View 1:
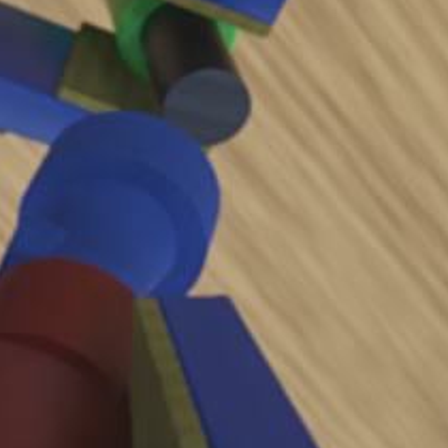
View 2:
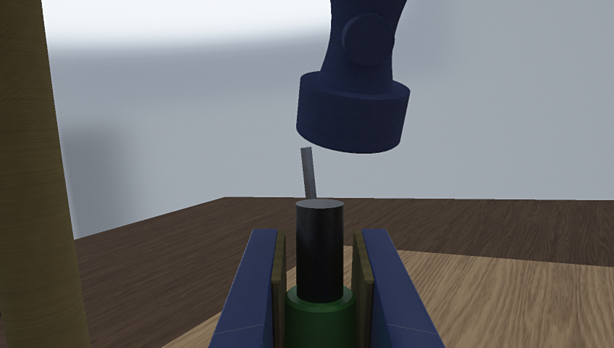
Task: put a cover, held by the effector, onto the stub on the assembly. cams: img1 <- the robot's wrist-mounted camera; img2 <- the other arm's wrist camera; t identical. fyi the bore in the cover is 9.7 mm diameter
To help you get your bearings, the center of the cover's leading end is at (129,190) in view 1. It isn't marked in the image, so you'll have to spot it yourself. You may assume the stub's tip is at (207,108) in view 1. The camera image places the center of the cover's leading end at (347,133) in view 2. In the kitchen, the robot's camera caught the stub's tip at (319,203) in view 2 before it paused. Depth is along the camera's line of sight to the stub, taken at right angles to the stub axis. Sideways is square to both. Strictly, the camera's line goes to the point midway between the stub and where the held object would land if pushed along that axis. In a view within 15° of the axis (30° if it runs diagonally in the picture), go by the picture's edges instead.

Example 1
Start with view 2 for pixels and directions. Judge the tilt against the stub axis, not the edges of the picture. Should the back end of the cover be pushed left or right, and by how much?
Left, 7°
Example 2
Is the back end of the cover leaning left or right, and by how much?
Right, 7°
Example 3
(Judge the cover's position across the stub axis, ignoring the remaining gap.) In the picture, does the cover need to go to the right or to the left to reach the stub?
It needs to go to the left.
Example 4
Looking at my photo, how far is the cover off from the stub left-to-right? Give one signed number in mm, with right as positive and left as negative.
+4.8 mm
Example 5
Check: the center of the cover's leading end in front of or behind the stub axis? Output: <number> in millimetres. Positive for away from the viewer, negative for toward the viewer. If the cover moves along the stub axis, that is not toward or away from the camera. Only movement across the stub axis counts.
-8.3
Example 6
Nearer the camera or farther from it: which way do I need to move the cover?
Farther from it.
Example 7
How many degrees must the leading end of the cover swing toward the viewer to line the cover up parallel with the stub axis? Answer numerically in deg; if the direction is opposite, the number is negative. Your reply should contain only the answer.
19
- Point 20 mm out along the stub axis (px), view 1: (250,219)
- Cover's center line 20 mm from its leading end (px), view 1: (75,317)
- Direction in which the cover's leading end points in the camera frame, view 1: [0.34, -0.45, 0.82]
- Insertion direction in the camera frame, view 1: [0.00, -0.49, 0.87]
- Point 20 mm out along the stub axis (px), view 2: (319,93)
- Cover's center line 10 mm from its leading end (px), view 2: (356,70)
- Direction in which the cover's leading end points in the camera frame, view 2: [-0.09, 0.89, 0.44]
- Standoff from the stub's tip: 13.1 mm
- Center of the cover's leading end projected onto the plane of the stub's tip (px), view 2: (347,213)
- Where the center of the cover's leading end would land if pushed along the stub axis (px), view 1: (112,121)
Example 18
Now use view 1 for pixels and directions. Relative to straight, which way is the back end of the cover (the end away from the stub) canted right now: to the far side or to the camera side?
Camera side
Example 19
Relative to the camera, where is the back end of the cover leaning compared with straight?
Toward the camera
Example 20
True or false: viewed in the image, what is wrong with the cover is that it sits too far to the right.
False
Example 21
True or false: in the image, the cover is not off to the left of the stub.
False
